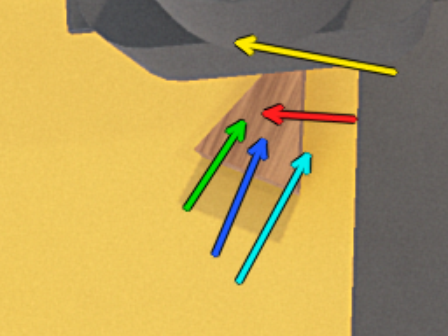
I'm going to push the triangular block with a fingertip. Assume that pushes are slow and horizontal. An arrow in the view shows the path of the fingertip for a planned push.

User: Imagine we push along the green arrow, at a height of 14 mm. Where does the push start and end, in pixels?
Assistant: From (186, 208) to (242, 123)

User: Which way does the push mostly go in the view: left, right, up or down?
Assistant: up

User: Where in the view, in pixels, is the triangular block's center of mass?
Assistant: (267, 126)

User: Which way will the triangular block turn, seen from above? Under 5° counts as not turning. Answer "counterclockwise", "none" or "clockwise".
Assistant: clockwise
